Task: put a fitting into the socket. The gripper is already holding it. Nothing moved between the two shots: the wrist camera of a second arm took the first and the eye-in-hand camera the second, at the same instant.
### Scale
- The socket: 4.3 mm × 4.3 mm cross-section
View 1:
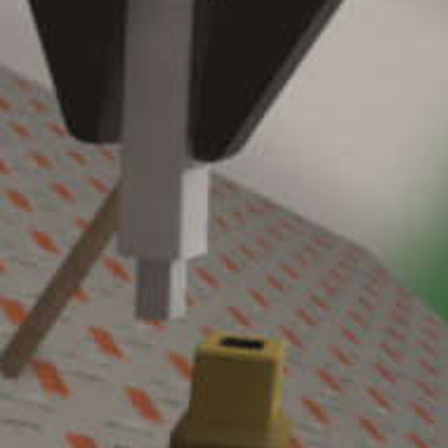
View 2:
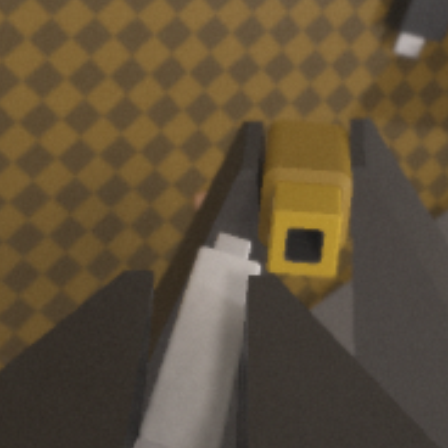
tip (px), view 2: [230, 250]
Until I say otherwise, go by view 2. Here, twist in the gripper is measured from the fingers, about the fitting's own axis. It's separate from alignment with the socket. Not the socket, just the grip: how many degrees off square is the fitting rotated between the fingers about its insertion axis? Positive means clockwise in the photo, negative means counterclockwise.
12°
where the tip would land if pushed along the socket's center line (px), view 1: [157, 335]
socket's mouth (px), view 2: [304, 245]
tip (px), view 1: [159, 316]
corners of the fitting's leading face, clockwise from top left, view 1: [132, 318], [149, 311], [186, 314], [170, 321]
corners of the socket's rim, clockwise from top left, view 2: [287, 228], [323, 231], [320, 263], [284, 260]
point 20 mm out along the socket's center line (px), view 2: [301, 350]
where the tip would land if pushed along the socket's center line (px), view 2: [232, 242]
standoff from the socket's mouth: 0.0019 m
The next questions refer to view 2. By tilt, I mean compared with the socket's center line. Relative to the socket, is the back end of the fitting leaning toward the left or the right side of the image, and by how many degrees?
Toward the left side, 4 degrees
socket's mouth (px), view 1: [242, 343]
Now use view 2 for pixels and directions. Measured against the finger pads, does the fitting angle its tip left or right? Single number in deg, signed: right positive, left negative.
7
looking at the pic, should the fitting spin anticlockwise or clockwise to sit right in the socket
anticlockwise
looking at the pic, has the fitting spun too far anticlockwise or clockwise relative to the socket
clockwise
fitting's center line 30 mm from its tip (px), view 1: [171, 21]
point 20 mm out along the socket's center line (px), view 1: [262, 147]
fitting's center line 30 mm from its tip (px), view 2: [182, 425]
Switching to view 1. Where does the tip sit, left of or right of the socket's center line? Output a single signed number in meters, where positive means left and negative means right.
0.0085
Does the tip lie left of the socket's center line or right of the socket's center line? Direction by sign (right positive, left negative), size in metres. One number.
-0.0085
